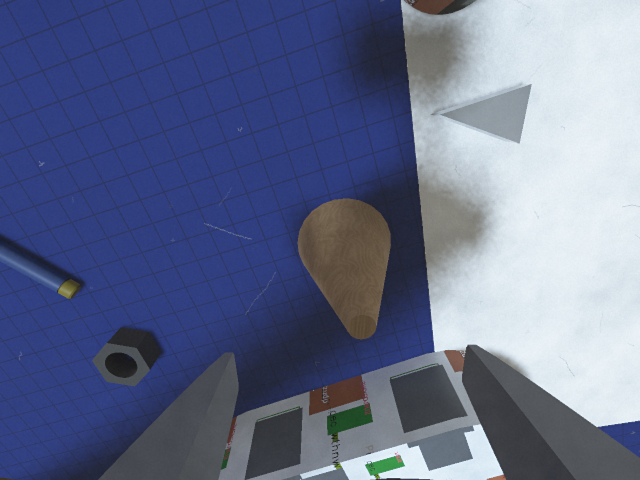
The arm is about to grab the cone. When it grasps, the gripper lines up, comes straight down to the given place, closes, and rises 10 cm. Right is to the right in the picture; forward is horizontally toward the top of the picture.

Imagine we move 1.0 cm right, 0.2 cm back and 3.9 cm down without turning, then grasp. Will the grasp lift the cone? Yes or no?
Yes
